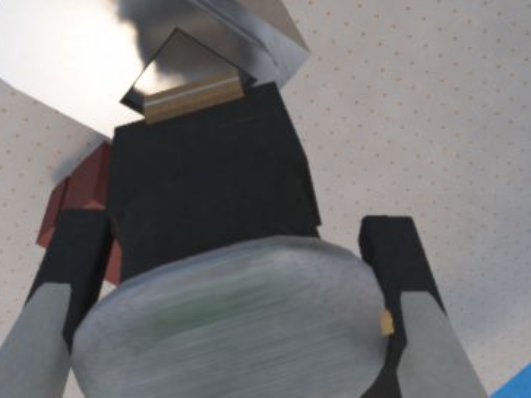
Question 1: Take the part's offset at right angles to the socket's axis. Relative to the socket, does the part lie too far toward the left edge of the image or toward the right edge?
It lies too far toward the right edge.
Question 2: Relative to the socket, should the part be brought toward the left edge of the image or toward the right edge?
It should be brought toward the left edge.
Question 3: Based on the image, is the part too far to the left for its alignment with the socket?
No
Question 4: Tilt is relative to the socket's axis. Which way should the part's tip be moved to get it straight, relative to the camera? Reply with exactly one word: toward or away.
away
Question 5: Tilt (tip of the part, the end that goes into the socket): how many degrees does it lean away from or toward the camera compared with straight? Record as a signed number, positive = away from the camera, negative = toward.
-2°
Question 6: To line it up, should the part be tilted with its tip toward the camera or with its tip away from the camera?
Tilt it 2° with its tip away from the camera.
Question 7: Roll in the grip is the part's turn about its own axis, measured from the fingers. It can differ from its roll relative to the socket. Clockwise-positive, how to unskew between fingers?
+15°
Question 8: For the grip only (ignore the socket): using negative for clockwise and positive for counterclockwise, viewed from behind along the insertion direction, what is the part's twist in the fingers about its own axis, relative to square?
15°
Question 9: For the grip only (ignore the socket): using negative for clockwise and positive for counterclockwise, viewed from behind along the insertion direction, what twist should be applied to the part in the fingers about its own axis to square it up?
-15°
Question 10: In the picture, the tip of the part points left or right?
left
